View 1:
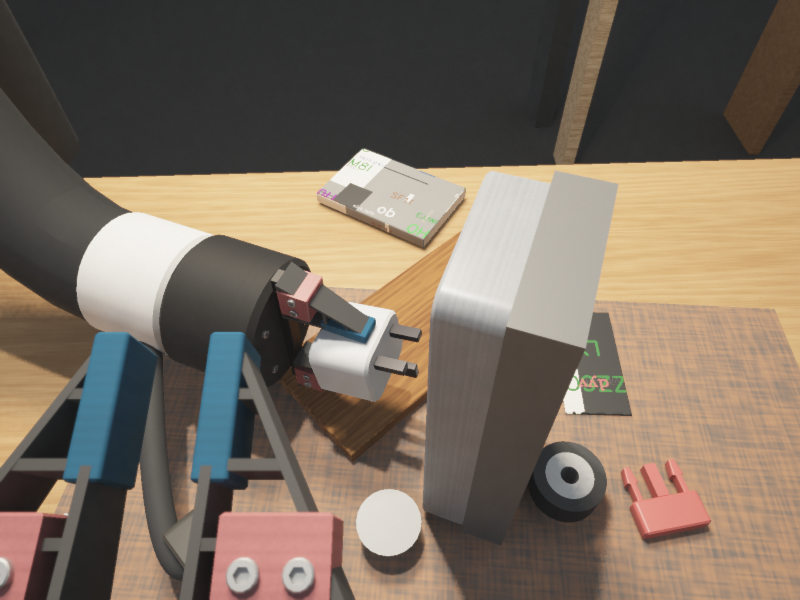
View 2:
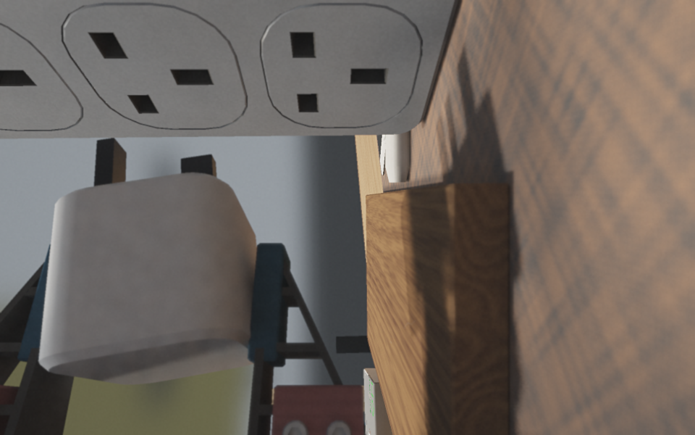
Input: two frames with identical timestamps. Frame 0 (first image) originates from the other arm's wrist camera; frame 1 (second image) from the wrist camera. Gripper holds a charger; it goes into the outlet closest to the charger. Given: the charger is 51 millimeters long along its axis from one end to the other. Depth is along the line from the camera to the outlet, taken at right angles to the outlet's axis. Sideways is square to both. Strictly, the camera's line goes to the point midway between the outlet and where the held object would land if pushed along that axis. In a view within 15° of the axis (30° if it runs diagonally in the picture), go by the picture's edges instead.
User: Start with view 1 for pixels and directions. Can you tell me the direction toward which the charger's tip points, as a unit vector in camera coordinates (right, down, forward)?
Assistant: [0.93, 0.17, -0.34]

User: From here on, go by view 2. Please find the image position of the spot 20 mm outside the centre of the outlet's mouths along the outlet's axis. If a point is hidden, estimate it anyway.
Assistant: (152, 140)

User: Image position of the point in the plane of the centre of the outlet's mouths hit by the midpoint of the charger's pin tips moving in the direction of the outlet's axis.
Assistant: (180, 96)

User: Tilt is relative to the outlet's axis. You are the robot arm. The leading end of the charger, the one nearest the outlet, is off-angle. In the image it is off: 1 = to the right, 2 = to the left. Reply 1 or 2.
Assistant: 2

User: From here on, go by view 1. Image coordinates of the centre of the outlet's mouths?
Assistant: (451, 385)

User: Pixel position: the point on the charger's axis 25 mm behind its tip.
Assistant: (372, 353)

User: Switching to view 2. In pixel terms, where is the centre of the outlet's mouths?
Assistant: (164, 77)

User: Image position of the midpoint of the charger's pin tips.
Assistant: (169, 163)

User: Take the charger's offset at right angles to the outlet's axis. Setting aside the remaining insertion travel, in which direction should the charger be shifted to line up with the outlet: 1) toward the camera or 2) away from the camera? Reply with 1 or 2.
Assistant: 1

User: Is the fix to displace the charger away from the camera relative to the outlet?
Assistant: No

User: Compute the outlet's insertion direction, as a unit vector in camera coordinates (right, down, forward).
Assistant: [-0.03, -0.91, 0.42]

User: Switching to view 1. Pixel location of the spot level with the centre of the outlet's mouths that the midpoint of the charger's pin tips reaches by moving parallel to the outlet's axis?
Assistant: (455, 375)

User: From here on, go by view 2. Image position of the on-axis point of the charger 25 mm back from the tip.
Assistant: (170, 252)

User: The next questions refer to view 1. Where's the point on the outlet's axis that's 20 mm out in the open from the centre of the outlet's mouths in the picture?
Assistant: (414, 373)

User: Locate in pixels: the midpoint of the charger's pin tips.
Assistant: (415, 362)

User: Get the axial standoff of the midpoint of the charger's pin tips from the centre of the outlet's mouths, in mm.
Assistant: 22

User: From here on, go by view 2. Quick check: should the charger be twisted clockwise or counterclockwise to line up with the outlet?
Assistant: clockwise

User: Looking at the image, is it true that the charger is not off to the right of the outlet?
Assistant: No

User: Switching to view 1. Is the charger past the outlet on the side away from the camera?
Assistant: Yes

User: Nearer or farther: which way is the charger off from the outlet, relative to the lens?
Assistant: Farther

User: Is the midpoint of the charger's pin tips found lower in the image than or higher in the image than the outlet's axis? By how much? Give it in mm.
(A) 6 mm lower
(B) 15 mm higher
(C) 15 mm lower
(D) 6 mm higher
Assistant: D

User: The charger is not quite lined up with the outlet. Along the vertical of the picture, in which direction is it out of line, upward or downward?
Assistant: Upward
